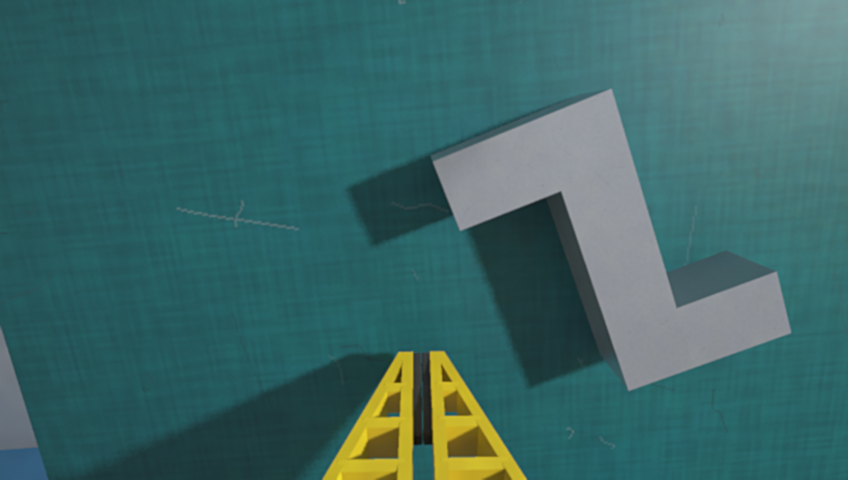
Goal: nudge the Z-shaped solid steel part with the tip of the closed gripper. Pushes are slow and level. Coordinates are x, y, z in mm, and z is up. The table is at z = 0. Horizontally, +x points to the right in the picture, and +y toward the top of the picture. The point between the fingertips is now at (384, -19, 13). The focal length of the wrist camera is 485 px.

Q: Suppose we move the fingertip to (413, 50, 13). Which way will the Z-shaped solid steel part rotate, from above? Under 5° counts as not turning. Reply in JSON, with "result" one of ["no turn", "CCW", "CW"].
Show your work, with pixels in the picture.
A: The push goes from (421, 357) to (536, 105).
In the picture, it goes mostly up.
The center of mass is at (605, 241).
The push's line passes left of the center of mass.
Pushing up, left of the center of mass, turns it clockwise.
Answer: {"result": "CW"}

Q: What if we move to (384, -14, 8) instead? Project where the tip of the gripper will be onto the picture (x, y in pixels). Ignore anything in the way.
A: (423, 334)
